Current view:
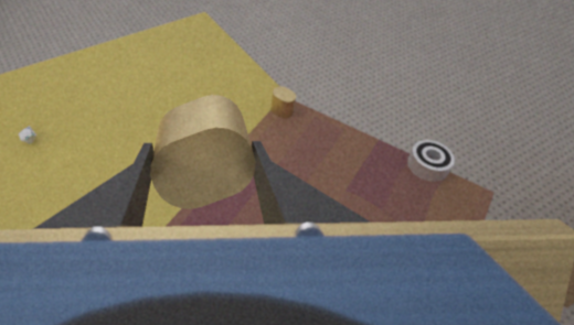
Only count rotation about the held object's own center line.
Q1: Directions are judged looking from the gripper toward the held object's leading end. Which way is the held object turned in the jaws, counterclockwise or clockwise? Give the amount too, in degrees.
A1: 21° counterclockwise
